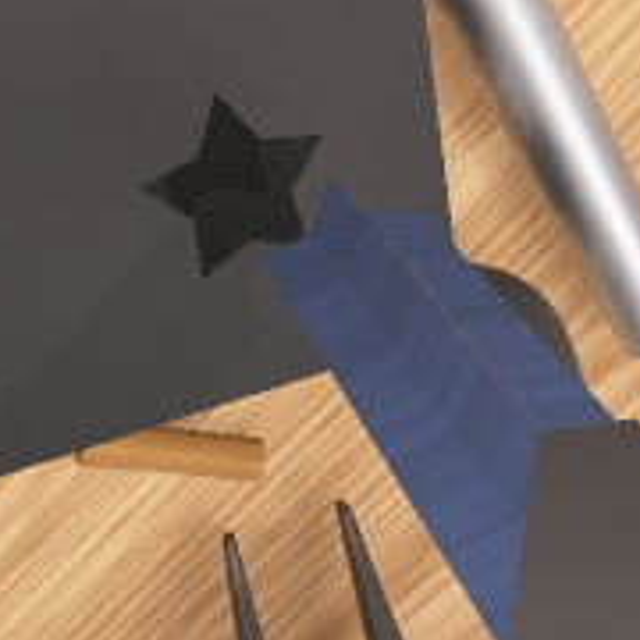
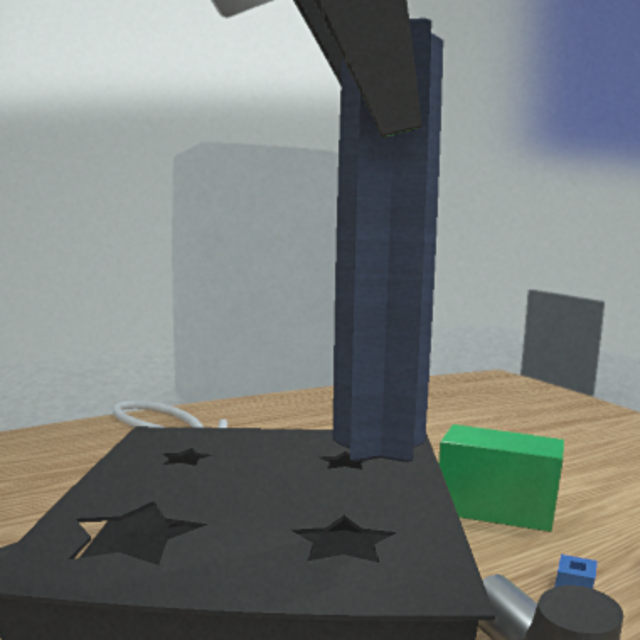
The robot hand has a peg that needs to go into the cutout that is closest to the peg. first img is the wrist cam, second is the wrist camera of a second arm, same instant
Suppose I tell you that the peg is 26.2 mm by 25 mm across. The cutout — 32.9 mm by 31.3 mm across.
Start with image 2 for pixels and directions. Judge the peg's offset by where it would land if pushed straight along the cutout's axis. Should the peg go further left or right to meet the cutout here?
left
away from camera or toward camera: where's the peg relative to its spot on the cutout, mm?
toward camera, 3 mm
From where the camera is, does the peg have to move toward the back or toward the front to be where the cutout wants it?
back
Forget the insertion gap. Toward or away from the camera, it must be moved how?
Away from the camera
